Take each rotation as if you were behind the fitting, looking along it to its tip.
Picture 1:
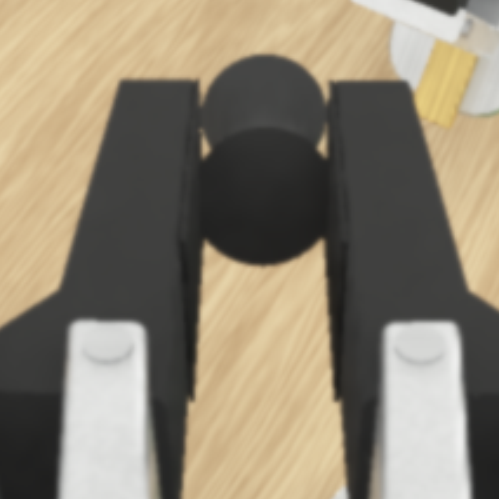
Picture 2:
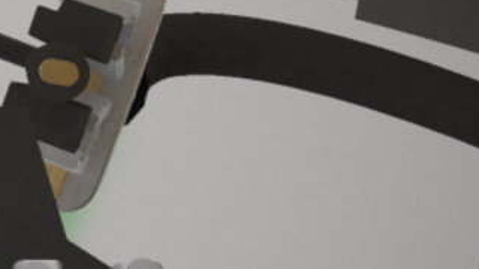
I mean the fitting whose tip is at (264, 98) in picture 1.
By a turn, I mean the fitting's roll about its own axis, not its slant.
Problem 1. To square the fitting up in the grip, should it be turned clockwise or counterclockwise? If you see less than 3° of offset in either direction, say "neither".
Counterclockwise
